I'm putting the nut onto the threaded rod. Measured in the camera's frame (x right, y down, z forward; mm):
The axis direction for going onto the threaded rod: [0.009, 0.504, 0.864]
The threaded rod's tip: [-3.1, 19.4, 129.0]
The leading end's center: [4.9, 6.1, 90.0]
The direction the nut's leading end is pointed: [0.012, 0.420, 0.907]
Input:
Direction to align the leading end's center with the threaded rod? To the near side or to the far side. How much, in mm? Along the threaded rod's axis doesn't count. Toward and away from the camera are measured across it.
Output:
far side, 8 mm

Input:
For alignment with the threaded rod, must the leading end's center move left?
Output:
yes

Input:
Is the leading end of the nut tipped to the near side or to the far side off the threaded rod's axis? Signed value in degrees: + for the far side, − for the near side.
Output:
+5
